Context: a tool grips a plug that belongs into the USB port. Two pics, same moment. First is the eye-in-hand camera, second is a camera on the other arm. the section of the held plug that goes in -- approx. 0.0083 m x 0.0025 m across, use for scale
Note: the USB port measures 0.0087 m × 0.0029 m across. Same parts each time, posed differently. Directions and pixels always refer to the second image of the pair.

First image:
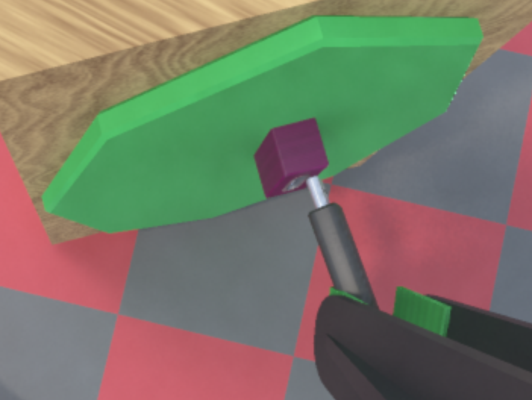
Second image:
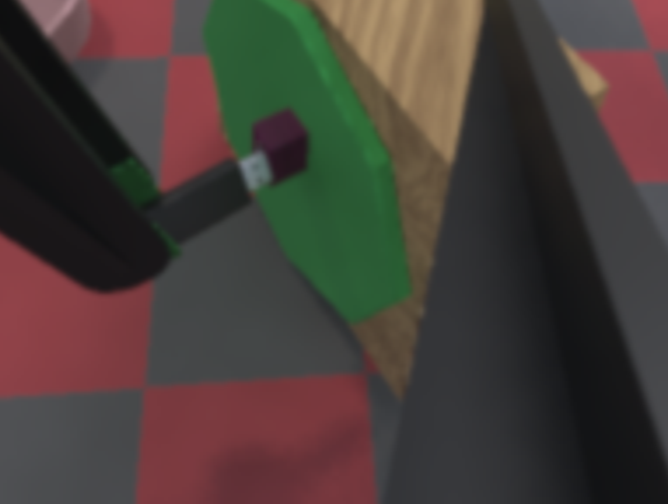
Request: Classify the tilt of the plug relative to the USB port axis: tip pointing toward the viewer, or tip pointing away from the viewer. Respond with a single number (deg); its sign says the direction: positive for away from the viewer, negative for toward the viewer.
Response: 2

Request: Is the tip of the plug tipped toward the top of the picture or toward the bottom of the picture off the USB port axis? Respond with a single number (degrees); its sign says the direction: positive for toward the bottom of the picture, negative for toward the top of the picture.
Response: -4

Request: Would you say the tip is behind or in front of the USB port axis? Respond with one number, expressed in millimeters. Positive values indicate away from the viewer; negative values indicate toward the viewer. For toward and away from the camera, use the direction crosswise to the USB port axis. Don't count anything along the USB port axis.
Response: -2.6

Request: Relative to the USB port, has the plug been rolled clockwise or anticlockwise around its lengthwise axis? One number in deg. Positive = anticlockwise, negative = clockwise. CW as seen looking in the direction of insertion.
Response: 30

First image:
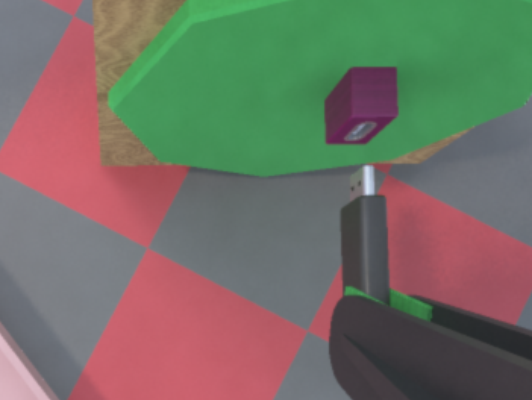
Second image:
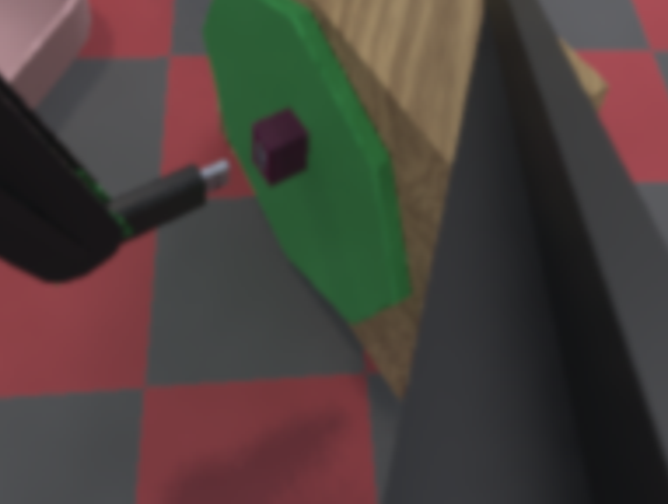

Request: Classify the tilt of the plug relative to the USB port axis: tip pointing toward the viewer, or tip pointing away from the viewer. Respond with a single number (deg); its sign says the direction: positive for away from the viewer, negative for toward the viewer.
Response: 0

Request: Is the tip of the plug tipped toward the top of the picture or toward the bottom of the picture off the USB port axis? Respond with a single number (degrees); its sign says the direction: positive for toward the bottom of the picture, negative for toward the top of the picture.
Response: 0

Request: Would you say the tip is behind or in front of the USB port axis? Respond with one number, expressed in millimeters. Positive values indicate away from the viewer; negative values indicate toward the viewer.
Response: 0.0

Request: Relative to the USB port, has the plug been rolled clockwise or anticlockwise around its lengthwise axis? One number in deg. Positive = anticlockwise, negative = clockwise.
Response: 0

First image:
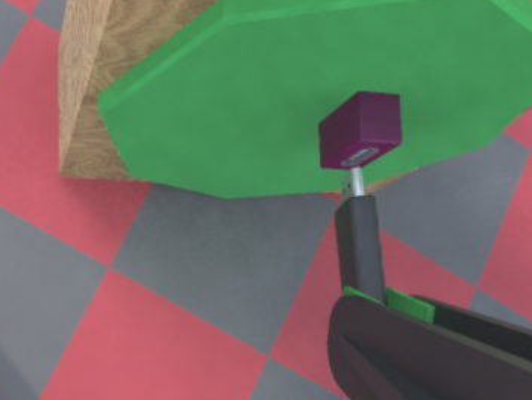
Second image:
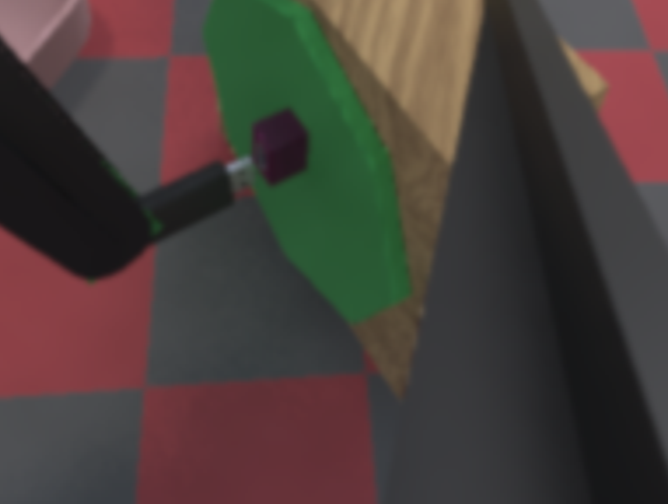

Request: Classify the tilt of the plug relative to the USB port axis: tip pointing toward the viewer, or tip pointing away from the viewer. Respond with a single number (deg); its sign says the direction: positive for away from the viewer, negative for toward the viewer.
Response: 3

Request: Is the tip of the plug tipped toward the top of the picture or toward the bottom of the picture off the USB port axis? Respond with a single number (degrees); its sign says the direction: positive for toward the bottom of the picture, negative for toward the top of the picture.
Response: -1

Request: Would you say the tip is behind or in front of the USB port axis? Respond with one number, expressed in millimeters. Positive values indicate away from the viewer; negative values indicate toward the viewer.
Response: 2.9

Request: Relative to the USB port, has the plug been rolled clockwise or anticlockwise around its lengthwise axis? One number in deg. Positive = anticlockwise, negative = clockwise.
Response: 16
